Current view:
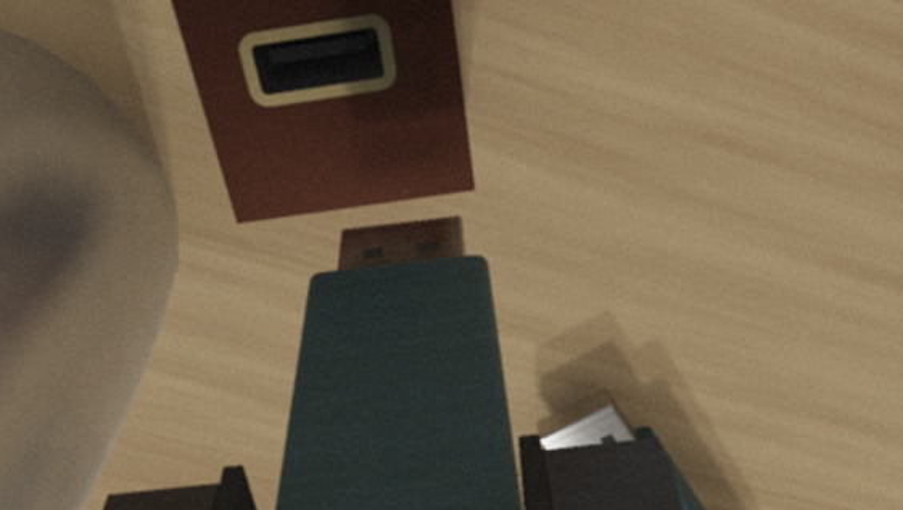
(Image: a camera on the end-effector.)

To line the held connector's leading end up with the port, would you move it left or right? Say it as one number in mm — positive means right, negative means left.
-10.0
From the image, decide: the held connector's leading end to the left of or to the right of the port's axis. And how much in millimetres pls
right, 10.0 mm
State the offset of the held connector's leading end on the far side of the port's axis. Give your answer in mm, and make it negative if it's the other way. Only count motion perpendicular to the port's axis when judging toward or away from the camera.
+13.5
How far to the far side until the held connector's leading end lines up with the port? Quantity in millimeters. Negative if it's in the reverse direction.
-13.5
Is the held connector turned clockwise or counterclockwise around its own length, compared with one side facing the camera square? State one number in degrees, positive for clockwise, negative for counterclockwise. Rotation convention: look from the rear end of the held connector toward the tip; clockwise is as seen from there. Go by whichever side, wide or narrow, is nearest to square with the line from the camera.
-8
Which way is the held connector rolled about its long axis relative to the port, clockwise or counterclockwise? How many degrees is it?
clockwise, 1°
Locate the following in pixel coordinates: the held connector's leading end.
[404, 241]
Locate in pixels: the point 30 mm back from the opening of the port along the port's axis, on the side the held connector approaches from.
[289, 198]
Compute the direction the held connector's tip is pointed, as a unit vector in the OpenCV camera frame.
[-0.02, -0.60, 0.80]
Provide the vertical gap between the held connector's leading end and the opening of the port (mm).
10.2 mm
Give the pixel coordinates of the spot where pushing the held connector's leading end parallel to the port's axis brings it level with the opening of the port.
[404, 195]
